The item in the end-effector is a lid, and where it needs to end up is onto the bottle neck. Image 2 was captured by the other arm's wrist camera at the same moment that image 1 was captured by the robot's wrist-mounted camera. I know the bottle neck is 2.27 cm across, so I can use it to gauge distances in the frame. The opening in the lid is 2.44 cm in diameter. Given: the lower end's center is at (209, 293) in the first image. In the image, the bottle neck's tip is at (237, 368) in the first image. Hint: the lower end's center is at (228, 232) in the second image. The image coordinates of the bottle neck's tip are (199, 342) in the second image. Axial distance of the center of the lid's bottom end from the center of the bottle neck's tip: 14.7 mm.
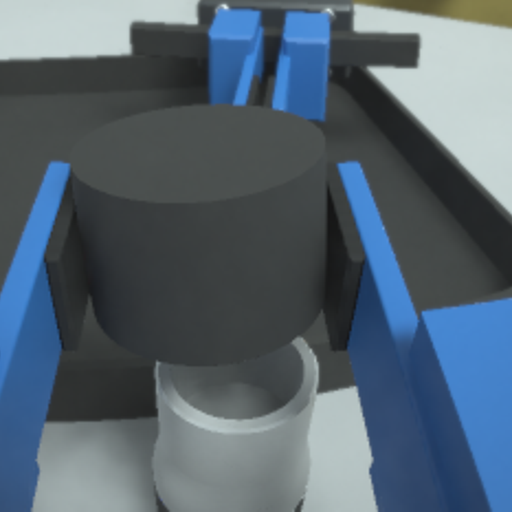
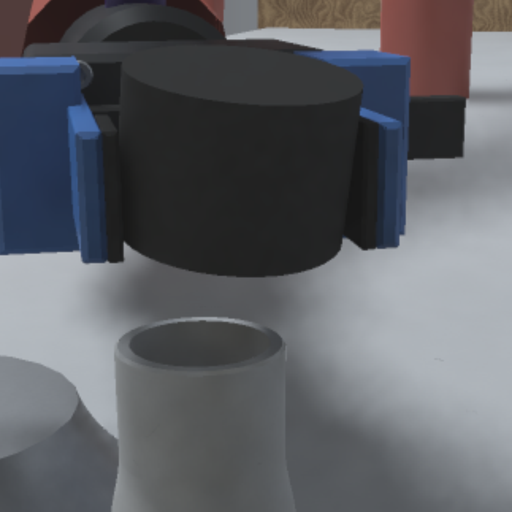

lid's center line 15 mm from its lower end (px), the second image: (238, 118)
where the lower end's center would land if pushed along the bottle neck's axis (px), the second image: (230, 341)

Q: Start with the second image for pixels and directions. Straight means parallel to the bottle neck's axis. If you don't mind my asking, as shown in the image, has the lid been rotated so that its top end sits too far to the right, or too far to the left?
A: Its top end sits 5° too far to the right.

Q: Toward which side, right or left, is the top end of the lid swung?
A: right
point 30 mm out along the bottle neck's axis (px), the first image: (245, 197)

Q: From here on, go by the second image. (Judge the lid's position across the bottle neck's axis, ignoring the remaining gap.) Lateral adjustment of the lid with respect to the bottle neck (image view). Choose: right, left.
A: Left

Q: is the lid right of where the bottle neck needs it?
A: yes
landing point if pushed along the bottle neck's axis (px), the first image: (208, 366)
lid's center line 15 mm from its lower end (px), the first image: (200, 188)
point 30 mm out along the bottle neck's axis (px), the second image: (195, 113)

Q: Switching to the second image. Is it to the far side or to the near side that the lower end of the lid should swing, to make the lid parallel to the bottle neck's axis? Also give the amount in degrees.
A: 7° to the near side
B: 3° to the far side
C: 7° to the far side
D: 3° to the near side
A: A
